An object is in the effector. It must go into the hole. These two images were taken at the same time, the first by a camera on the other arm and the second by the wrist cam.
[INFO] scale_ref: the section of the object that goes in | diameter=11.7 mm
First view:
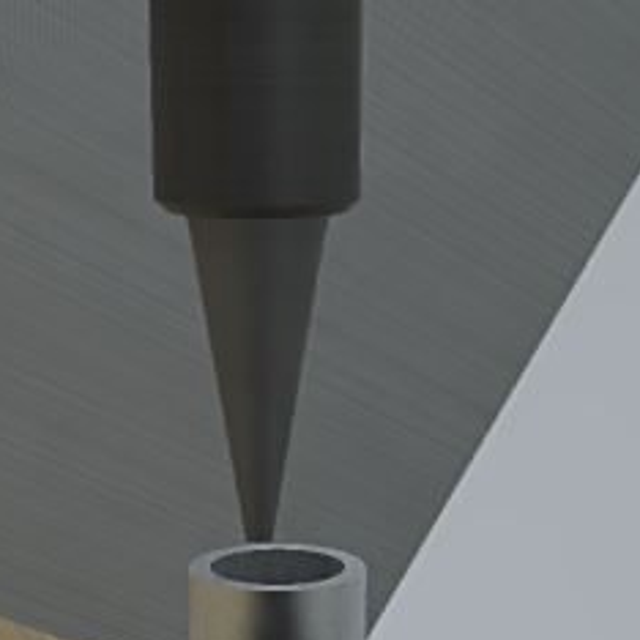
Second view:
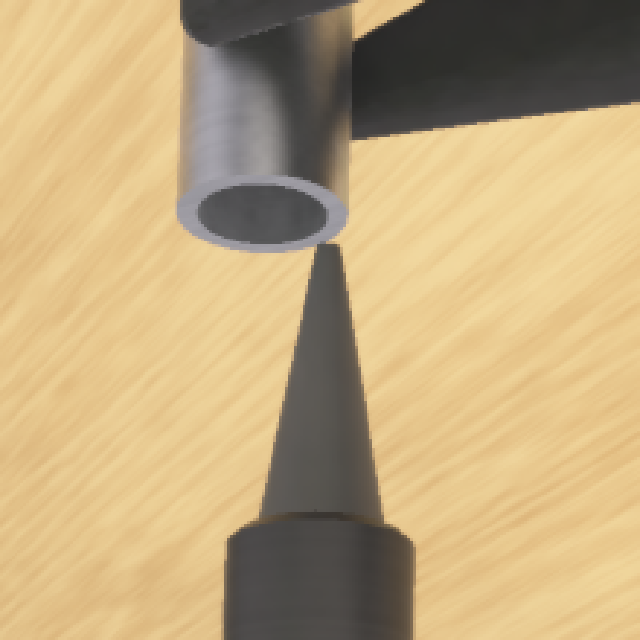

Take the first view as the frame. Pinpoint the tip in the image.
(259, 539)

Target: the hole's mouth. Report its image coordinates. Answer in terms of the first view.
(277, 566)

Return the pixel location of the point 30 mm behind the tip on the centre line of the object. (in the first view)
(257, 174)

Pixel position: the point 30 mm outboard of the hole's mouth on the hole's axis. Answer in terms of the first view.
(277, 220)

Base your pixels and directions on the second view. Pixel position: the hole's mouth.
(262, 215)

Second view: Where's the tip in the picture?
(328, 248)

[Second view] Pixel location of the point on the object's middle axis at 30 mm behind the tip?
(319, 567)

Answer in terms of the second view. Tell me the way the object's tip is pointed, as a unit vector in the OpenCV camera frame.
[0.03, -0.99, 0.17]

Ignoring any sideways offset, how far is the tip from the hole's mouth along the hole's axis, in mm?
4.1 mm

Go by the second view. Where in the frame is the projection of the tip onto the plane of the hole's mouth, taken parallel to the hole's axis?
(329, 205)

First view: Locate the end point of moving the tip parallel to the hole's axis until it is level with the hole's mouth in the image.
(259, 586)

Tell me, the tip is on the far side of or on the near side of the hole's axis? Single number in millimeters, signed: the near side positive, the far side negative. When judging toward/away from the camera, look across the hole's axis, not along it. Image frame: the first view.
6.4

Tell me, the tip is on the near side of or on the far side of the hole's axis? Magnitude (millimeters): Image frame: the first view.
near side, 6.4 mm

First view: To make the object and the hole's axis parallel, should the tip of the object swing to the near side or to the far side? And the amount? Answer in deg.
0°
